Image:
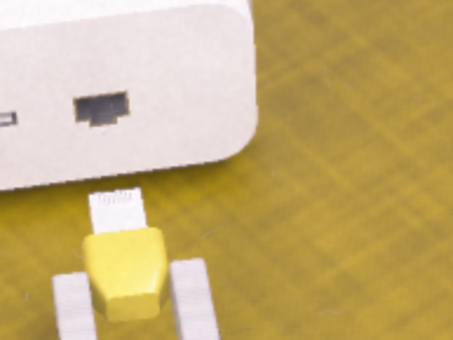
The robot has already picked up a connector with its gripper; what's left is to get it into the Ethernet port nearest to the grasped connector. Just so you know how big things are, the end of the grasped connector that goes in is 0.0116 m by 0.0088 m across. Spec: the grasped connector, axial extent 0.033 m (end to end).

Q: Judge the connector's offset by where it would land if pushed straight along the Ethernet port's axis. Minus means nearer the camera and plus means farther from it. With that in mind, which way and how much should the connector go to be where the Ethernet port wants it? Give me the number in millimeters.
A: +5.3 mm
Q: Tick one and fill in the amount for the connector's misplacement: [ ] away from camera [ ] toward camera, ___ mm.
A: Toward camera, 5.3 mm
